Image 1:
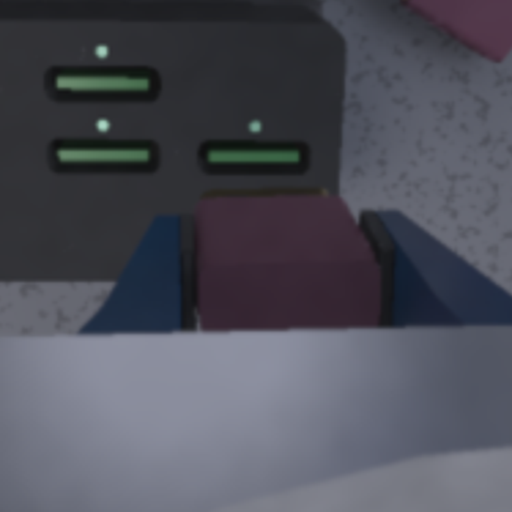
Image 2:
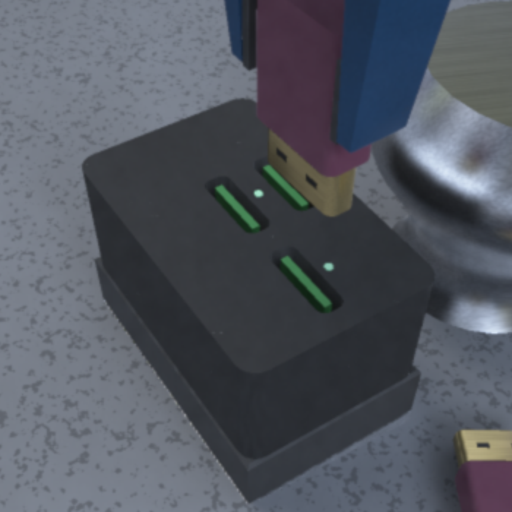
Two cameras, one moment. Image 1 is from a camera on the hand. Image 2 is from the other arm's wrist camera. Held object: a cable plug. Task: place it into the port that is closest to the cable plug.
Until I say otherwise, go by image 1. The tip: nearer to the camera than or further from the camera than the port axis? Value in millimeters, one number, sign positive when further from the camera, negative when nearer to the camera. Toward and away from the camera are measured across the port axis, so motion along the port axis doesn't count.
0.7
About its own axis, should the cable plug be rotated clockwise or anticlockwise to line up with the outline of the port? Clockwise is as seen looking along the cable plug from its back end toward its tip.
Clockwise
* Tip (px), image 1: (264, 206)
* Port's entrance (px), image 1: (254, 157)
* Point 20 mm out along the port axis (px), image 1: (262, 187)
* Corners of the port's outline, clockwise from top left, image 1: (197, 139), (312, 140), (310, 175), (197, 174)
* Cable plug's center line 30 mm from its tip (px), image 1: (282, 274)
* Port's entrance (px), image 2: (305, 278)
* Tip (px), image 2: (308, 182)
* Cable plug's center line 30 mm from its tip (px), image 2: (318, 45)
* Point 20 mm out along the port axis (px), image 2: (310, 212)
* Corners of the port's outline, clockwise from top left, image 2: (265, 254), (291, 243), (348, 303), (321, 316)
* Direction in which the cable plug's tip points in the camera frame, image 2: [0.01, 0.60, 0.80]
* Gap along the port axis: 28.1 mm
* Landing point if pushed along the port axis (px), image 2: (301, 279)
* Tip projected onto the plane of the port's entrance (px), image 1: (252, 162)
